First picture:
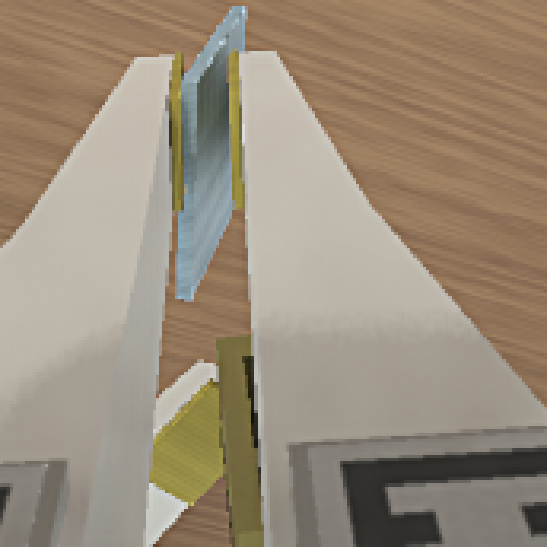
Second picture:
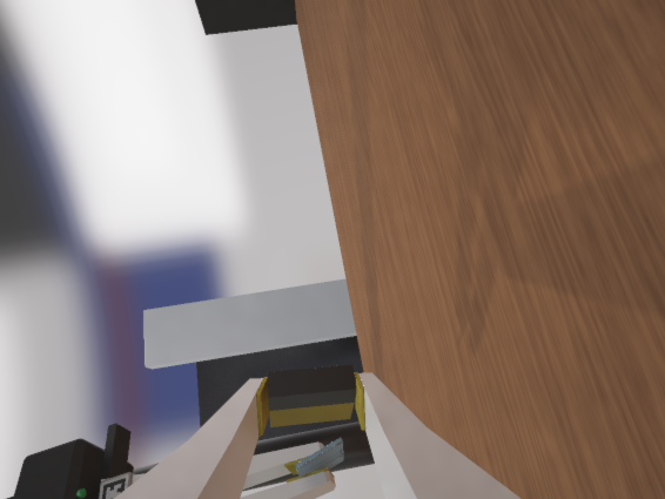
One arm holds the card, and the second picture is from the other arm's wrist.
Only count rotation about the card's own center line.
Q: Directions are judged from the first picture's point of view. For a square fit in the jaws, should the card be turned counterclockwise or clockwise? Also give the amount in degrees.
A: counterclockwise, 17 deg

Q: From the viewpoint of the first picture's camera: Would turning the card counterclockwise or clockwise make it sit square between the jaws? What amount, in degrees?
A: counterclockwise, 17 deg
